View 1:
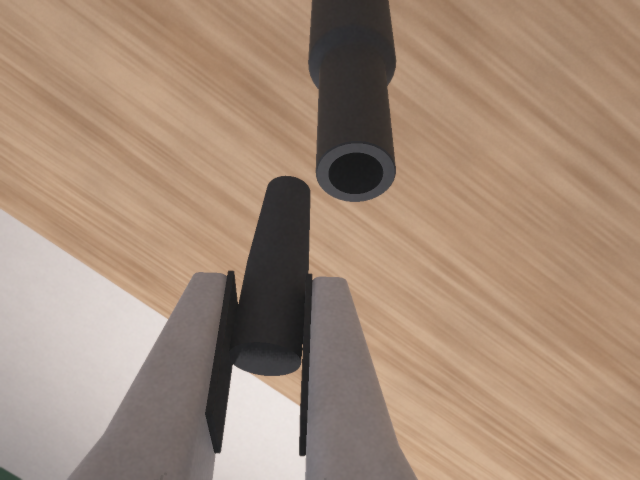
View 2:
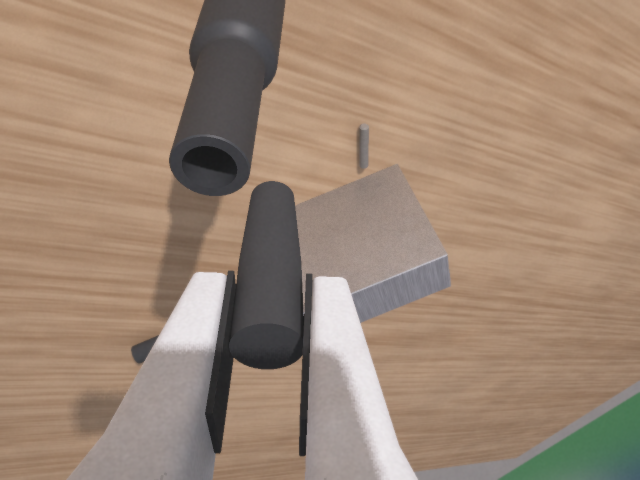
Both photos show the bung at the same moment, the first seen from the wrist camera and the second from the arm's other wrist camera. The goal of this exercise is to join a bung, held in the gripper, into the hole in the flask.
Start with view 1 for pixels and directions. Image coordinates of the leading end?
[288, 191]
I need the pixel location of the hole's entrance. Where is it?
[355, 174]
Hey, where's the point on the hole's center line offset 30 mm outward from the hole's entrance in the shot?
[358, 264]
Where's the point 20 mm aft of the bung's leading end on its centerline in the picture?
[279, 257]
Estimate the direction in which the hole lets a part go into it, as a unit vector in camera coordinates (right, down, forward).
[0.02, -0.74, 0.68]
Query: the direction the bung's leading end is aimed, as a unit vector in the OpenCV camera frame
[0.07, -0.79, 0.62]
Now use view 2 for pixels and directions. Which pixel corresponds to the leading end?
[272, 198]
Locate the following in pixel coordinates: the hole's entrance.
[209, 167]
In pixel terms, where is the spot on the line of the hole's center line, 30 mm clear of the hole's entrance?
[189, 257]
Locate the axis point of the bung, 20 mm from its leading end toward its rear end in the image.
[270, 255]
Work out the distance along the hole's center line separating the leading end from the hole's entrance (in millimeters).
8.8
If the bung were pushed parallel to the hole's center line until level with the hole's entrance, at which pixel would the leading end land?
[275, 174]
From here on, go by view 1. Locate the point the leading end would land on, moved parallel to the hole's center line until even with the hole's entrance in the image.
[290, 167]
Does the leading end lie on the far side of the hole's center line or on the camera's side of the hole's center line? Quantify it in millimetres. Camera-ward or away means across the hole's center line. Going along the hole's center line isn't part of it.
1.7 mm to the camera's side
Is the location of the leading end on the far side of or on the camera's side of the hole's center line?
camera's side
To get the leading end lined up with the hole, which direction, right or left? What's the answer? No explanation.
right
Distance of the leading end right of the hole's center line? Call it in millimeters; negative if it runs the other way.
-16.4
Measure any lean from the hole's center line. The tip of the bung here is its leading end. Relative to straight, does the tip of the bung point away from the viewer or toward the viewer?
toward
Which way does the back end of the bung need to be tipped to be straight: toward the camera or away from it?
The back end needs to be tipped toward the camera.
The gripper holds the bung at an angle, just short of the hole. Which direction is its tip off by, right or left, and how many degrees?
Right, 3 degrees
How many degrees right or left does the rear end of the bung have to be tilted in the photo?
3° right.
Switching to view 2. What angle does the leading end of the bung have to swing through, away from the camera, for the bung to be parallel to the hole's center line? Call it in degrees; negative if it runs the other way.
-5
